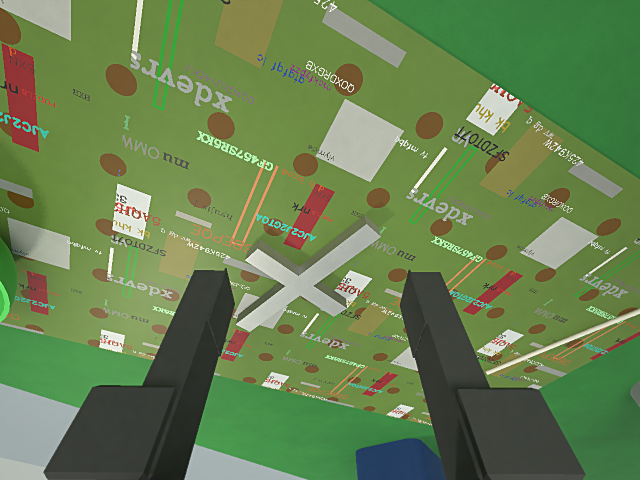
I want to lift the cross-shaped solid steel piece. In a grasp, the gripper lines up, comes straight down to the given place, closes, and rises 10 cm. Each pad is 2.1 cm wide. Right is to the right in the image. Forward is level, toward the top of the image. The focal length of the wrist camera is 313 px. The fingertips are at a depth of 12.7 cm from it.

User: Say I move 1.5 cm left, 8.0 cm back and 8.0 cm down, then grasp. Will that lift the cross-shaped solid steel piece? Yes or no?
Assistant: Yes
